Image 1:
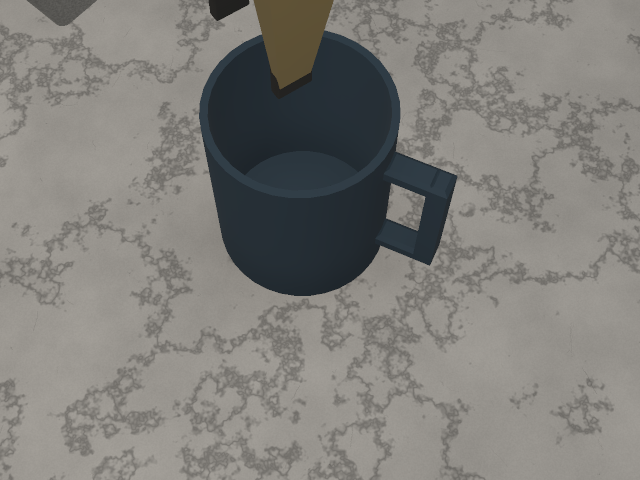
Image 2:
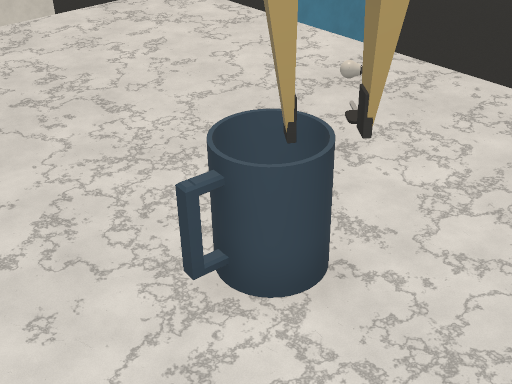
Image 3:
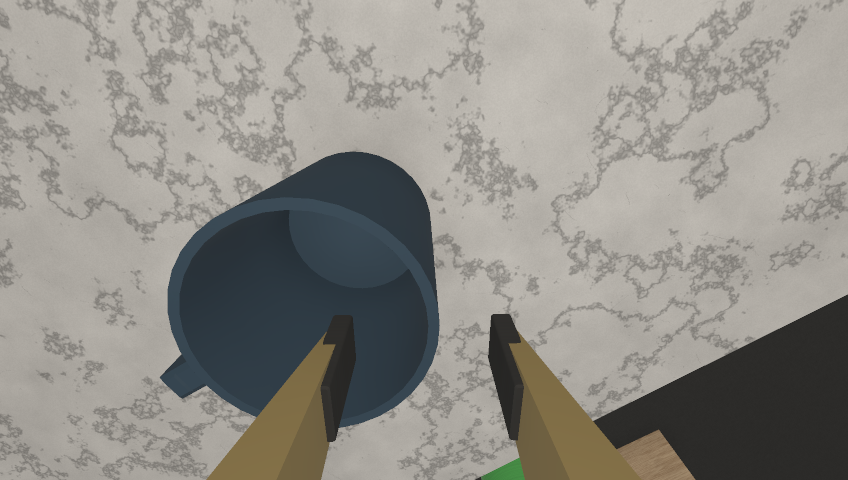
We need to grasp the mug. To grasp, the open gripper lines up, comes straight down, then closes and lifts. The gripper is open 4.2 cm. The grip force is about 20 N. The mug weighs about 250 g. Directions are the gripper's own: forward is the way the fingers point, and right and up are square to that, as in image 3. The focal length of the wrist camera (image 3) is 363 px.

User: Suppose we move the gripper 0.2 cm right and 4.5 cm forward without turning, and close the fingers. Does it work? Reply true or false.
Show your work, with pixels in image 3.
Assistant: Open fingertips: (377, 275) and (475, 274)
Their height above the table: 5.5 cm
Way in: clear.
The fingers overlap it by 4.5 cm from their tips.
Width at the pads: 0.5 cm
Once gripped, the pads press on it head-on.
Weight: about 250 g
Center of mass: (332, 261), 4.4 cm horizontally from the middle of where it's gripped
The pads can hold that.
Answer: true
